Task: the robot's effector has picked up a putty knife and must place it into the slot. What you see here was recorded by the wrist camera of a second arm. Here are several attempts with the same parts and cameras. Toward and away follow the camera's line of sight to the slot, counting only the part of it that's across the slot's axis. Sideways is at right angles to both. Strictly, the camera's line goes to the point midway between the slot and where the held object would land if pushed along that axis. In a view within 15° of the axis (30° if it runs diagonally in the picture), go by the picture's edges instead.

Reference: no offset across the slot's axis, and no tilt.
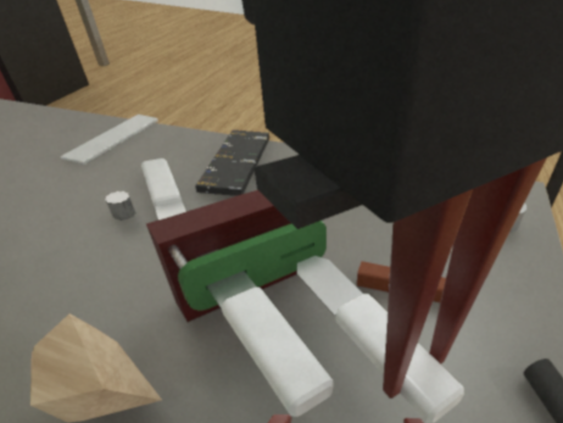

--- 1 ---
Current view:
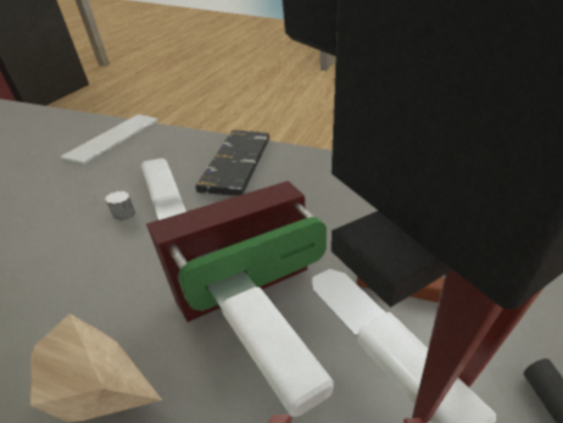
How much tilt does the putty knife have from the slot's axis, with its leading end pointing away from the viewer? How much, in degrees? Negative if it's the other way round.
-3
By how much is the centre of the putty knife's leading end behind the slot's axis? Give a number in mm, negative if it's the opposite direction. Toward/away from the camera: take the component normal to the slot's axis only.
-2.3
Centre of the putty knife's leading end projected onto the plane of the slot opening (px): (297, 248)

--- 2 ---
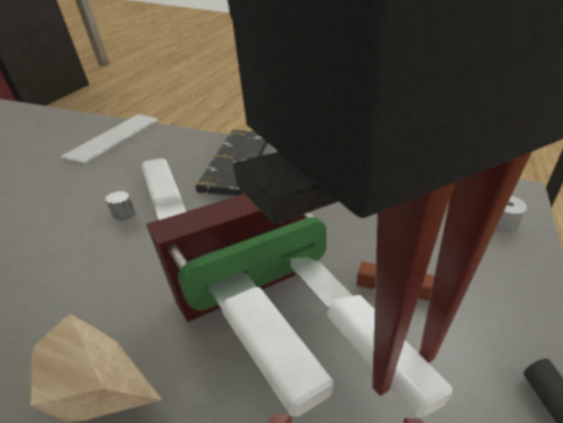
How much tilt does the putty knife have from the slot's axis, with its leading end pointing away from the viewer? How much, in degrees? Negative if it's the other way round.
0
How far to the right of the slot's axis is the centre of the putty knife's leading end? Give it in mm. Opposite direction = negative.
-2.5
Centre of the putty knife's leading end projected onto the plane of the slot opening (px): (294, 252)
